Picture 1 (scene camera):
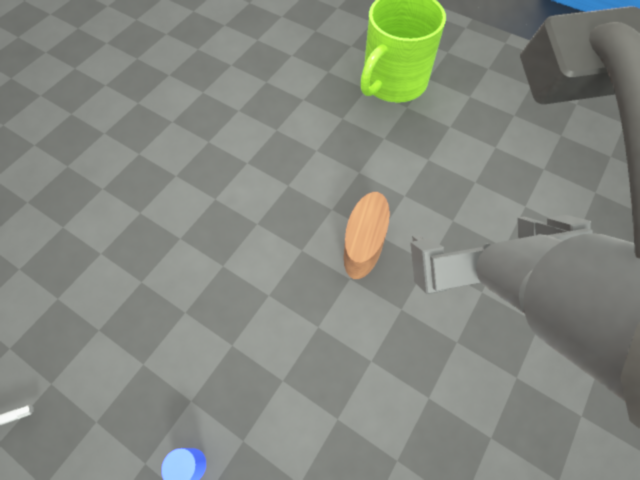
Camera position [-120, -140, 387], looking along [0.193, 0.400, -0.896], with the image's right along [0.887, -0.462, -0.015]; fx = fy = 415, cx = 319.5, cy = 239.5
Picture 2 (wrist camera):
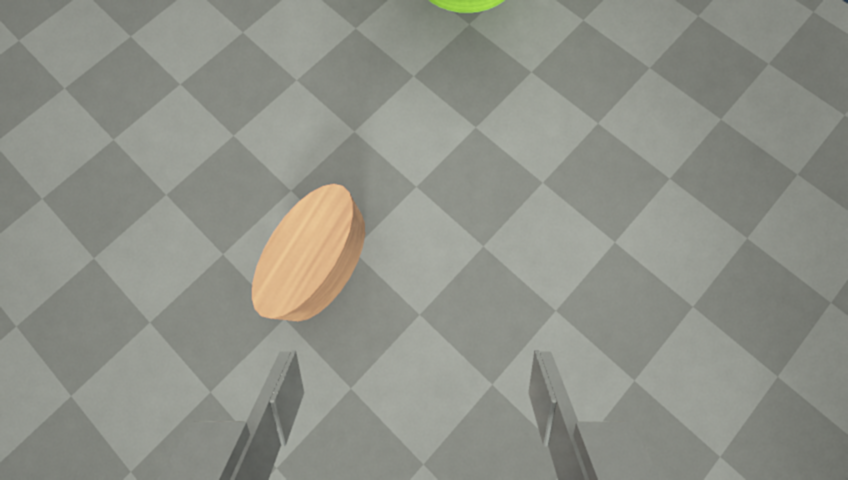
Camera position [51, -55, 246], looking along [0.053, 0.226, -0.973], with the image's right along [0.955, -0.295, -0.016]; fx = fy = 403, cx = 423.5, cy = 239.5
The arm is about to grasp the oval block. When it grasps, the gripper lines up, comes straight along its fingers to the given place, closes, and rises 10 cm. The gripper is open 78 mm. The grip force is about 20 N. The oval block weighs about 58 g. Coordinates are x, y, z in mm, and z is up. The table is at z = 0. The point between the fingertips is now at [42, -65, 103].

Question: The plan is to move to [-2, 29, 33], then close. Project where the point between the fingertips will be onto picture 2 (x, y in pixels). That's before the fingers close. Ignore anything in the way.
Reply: [293, 215]

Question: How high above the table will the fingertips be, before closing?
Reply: 33 mm

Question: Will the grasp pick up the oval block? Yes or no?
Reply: Yes

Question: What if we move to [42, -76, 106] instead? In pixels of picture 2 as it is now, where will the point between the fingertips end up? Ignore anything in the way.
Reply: [425, 408]

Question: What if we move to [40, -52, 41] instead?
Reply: [409, 336]

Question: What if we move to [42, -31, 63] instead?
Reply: [396, 288]

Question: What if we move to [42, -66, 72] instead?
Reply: [418, 368]

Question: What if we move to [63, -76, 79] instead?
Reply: [477, 379]

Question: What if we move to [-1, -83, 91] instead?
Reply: [313, 460]

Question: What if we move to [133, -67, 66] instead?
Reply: [618, 304]

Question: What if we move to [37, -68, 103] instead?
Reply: [403, 386]
